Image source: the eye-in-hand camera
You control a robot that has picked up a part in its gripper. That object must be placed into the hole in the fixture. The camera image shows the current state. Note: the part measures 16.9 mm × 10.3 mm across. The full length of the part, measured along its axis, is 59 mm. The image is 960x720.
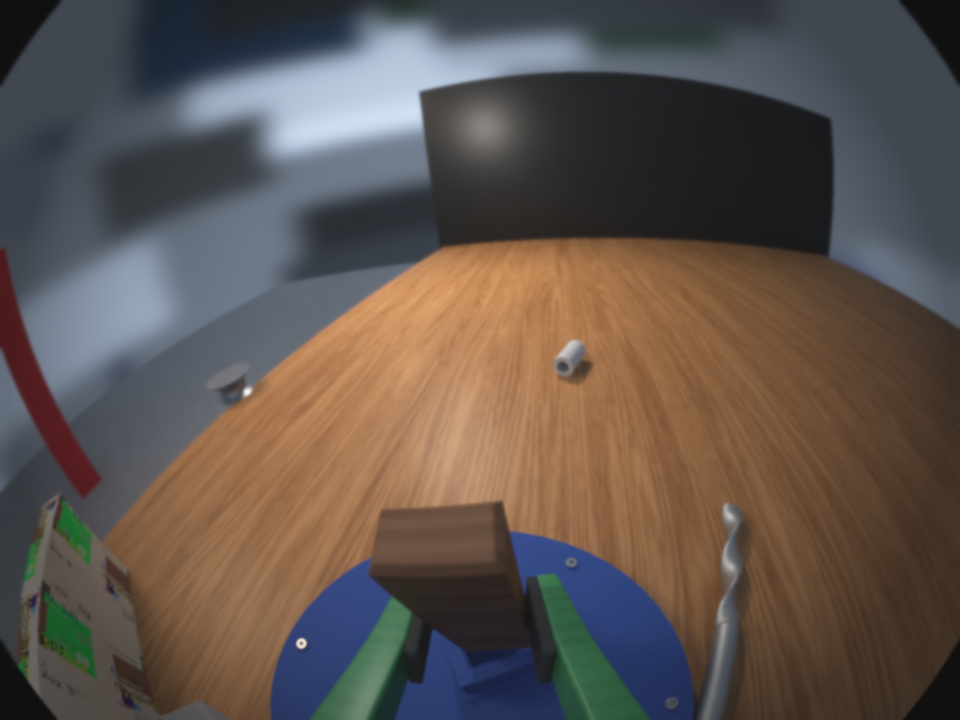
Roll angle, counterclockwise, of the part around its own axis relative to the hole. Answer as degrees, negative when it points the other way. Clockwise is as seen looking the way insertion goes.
-20.8
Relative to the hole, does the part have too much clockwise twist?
Yes.
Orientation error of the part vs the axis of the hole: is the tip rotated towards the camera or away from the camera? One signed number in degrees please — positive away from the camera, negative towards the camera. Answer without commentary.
4.3
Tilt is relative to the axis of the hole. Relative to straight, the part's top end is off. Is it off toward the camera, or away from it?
toward
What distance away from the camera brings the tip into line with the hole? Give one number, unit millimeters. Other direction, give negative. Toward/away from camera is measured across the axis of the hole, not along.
0
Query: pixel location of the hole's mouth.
(495, 639)
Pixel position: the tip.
(497, 632)
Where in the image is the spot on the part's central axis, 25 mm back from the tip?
(481, 609)
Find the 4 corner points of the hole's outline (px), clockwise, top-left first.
(458, 633), (517, 612), (533, 643), (471, 666)
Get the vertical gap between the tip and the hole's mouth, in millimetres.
5
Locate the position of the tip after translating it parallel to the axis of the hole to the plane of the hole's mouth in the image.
(499, 637)
